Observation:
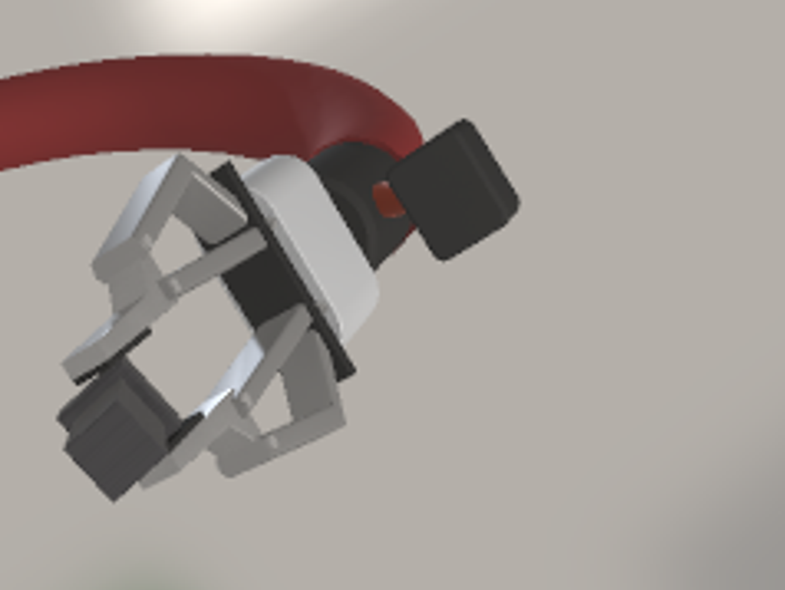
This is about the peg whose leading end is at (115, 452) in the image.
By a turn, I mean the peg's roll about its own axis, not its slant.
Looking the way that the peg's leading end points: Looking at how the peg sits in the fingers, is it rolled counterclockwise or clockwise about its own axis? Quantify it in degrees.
Clockwise, 10°
